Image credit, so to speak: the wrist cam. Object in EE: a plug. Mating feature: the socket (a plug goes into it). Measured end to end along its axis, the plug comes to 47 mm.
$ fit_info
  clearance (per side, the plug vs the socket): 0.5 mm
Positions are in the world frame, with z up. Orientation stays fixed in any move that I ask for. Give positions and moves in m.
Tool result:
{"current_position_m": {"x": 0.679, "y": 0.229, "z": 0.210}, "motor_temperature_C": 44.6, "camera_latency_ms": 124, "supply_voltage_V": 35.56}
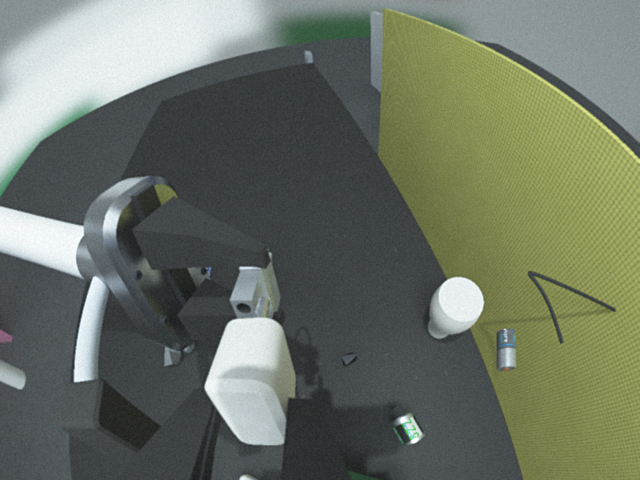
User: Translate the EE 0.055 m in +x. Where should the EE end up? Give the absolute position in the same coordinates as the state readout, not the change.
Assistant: {"x": 0.734, "y": 0.229, "z": 0.210}

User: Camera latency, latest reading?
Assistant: 124 ms
